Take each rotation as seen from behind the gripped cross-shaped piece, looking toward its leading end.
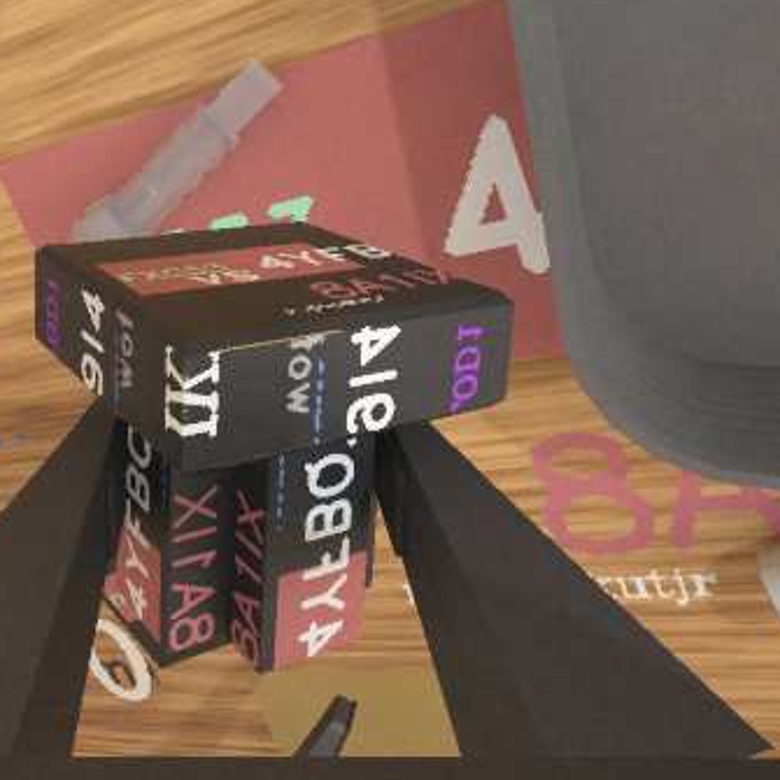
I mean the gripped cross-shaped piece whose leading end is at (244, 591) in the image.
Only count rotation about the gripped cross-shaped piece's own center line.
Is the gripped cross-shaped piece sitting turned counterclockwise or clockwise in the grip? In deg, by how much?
30 degrees counterclockwise
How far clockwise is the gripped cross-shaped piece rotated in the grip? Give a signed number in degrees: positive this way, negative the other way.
-30
